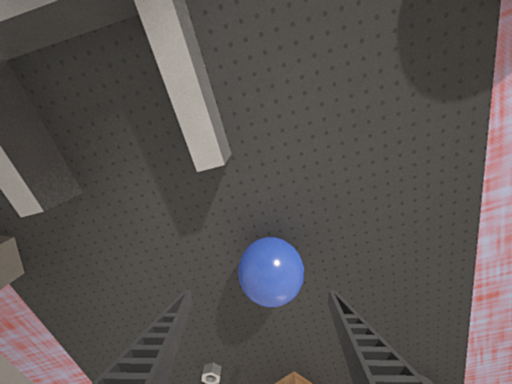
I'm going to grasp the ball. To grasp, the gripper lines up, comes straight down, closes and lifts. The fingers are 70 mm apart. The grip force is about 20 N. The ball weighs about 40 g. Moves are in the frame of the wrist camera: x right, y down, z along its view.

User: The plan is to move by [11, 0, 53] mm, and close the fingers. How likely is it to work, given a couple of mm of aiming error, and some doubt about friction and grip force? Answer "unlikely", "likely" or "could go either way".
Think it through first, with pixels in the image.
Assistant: Open fingertips: [226, 262] and [320, 262]
Their height above the table: 27 mm
Way in: clear.
The fingers overlap it by 22 mm from their tips.
Width at the pads: 48 mm
Once gripped, the pads press on it about 20° from head-on.
Weight: about 40 g
Center of mass: [270, 270], 10 mm horizontally from the middle of where it's gripped
The pads can hold that.
Answer: likely
